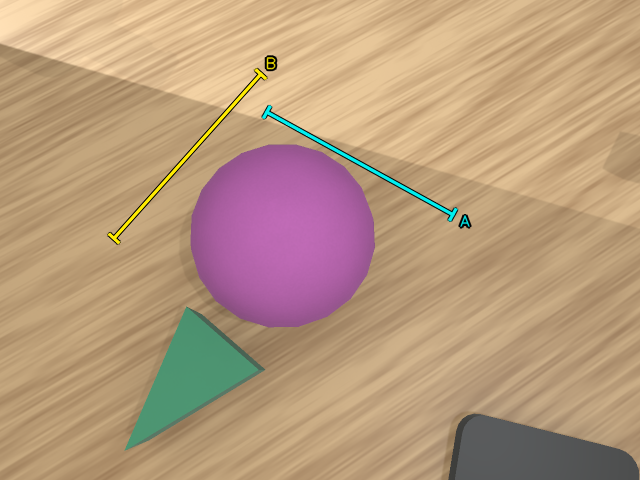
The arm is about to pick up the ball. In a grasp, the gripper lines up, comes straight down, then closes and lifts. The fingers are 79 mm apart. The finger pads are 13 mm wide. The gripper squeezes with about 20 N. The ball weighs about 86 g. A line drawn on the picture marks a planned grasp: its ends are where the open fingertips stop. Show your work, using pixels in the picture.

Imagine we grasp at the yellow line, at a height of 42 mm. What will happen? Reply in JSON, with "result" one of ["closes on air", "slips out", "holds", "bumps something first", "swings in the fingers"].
Open fingertips: (113, 238) and (260, 74)
Way in: clear.
Between the pads: nothing. They close 5 mm to the side of it.
Answer: {"result": "closes on air"}
